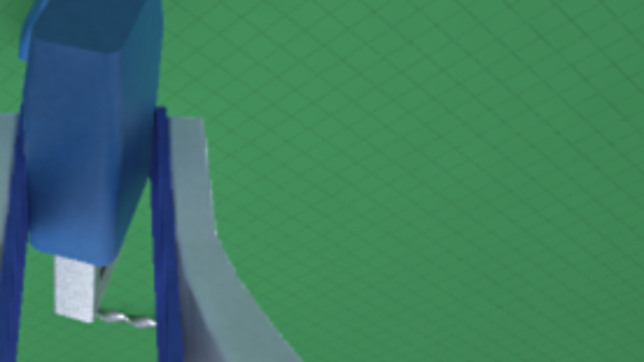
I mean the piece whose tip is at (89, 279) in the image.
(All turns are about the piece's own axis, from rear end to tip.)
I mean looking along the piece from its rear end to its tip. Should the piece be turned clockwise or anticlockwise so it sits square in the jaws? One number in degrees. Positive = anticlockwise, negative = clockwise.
17
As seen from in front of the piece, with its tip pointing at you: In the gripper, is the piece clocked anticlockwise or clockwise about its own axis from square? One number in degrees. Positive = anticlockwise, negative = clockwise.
17
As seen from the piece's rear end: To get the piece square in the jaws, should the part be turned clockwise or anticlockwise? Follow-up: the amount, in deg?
17° anticlockwise
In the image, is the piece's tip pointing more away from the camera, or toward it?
Away
